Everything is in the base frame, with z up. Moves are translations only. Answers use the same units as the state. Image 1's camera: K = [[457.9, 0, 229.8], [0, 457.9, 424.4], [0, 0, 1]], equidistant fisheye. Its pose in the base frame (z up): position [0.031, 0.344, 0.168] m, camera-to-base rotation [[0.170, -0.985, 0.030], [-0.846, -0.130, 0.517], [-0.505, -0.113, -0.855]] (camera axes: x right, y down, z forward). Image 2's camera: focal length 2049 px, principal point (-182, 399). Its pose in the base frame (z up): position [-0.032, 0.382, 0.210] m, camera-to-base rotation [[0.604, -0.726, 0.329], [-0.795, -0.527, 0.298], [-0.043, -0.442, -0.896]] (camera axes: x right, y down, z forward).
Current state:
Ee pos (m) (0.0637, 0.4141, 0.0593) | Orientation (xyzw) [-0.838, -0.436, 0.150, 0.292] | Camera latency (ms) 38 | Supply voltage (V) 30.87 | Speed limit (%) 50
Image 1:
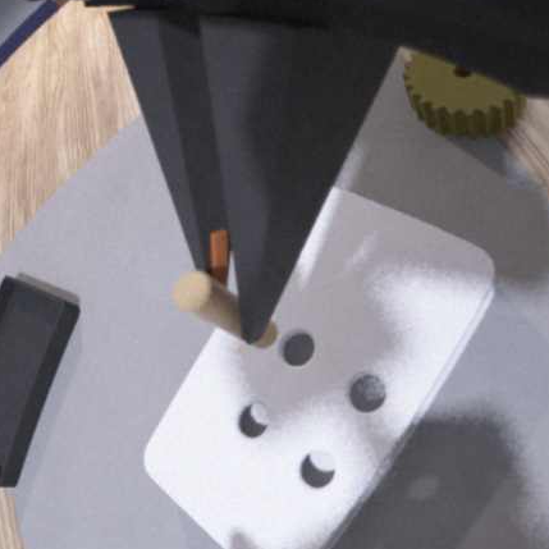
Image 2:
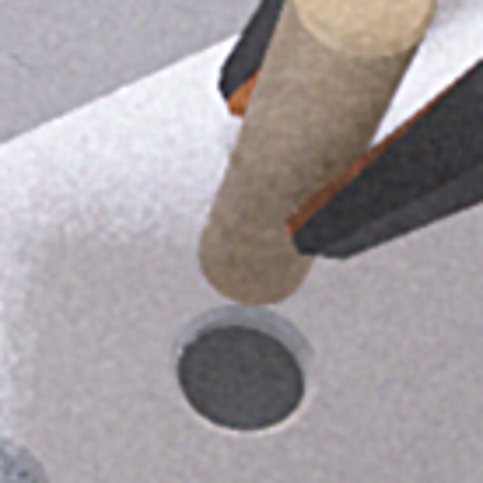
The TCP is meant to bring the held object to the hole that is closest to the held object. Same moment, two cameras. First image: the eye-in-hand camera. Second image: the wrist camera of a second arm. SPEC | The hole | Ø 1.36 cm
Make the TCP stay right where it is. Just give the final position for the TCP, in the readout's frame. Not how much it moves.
(0.0637, 0.4141, 0.0593)

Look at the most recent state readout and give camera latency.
38 ms
